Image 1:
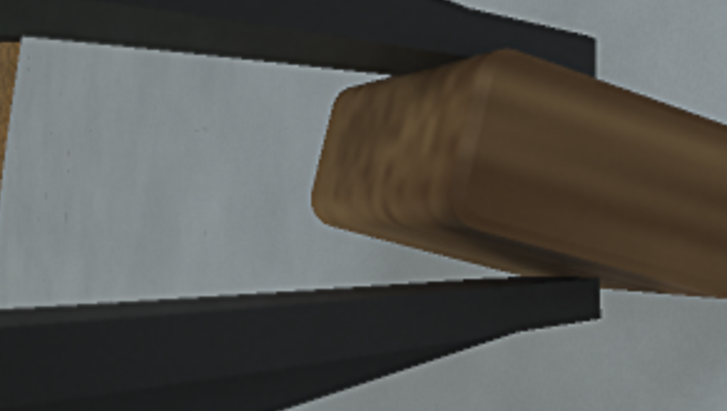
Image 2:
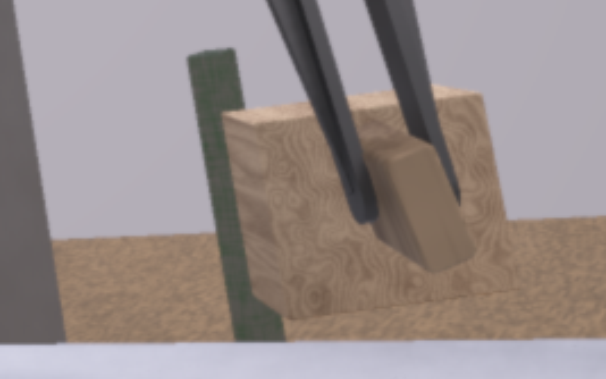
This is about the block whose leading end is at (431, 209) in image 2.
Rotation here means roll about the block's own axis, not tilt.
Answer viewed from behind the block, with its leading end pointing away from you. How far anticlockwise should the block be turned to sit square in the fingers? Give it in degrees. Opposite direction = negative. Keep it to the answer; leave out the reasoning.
+15
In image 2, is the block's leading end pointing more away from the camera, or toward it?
toward
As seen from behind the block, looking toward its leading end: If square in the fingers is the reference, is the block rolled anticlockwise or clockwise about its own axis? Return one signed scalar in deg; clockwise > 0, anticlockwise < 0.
+15
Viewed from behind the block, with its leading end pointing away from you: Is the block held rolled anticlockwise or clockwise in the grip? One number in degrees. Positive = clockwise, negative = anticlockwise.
+15
